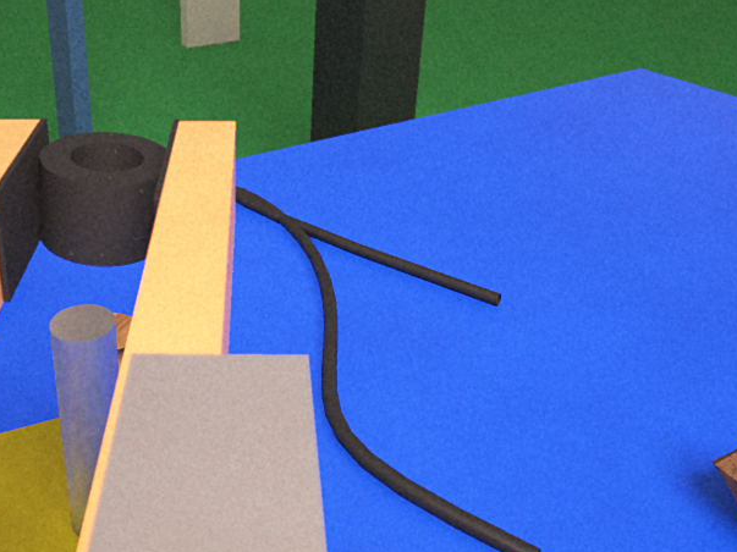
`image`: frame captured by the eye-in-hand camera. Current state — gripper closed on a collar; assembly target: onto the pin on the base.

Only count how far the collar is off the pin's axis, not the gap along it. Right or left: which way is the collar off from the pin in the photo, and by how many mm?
Right, 6 mm
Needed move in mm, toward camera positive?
7 mm
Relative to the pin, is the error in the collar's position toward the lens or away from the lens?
Away from the lens
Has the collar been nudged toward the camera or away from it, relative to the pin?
Away from it
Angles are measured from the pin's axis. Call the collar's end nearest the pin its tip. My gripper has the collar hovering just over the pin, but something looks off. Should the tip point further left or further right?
Further right.
